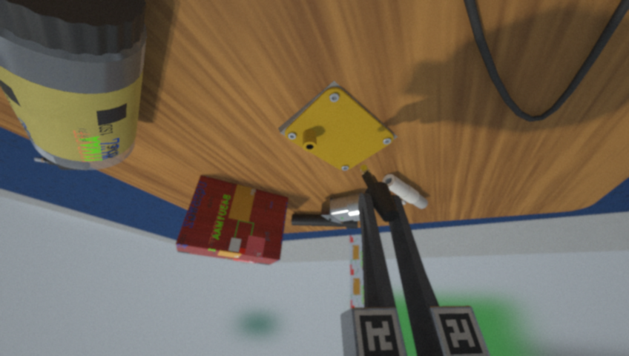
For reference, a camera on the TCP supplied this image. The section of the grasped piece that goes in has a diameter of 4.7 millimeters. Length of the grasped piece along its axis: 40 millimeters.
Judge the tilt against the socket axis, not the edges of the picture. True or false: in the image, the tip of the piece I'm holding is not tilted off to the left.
False
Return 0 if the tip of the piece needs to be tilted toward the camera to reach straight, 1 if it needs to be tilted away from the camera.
0
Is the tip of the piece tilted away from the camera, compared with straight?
Yes
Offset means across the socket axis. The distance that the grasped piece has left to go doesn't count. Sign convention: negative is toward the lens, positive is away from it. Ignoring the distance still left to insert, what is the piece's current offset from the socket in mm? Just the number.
8
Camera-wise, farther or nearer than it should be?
Farther
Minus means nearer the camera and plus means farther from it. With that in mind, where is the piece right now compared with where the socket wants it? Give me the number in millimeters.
+8 mm
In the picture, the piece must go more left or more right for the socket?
More left
